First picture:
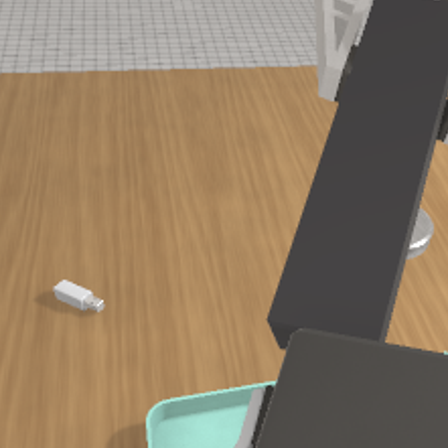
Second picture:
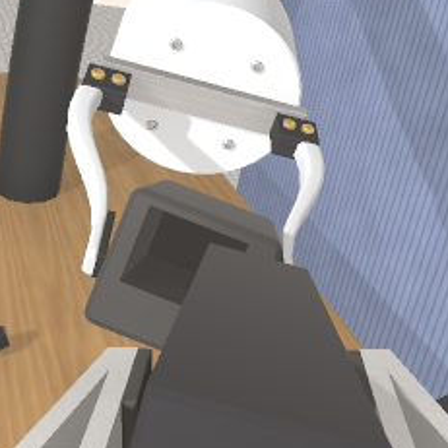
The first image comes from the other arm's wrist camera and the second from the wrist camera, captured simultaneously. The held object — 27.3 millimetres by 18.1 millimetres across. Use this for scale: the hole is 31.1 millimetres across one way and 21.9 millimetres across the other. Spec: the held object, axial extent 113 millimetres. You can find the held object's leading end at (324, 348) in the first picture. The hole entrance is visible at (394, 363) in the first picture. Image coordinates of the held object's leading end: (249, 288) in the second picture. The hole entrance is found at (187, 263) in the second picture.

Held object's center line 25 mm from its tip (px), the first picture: (349, 262)
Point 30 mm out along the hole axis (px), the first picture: (420, 257)
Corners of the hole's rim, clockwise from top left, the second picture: (149, 205), (255, 246), (226, 323), (119, 281)
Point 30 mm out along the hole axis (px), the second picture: (175, 285)
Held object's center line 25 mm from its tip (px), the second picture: (249, 309)
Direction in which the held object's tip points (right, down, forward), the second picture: [-0.01, 0.07, 1.00]
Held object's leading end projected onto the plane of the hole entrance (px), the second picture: (249, 288)
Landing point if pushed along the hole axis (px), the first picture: (323, 349)

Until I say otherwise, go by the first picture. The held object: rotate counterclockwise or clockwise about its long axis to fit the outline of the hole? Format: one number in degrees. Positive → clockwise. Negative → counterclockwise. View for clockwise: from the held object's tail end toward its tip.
6.4

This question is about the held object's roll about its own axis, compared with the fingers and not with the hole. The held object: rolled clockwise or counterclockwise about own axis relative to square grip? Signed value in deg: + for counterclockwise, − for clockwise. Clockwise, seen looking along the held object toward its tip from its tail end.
-14.4

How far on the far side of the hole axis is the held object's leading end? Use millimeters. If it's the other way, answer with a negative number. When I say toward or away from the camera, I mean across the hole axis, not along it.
4.0

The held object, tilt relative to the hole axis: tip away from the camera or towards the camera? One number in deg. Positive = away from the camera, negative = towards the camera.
0.0

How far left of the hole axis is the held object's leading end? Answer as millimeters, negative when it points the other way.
17.6

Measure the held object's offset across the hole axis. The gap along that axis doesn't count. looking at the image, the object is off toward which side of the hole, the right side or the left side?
the left side
